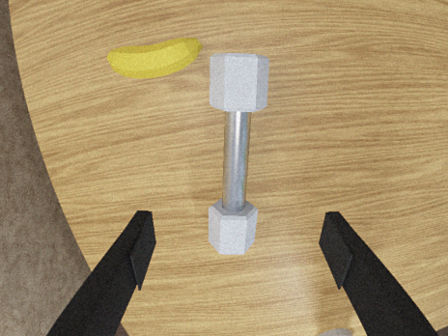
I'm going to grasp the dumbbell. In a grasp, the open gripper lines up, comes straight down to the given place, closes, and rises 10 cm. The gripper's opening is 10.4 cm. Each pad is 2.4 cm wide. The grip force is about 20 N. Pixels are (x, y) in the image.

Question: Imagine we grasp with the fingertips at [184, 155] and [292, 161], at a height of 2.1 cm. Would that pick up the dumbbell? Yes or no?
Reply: Yes
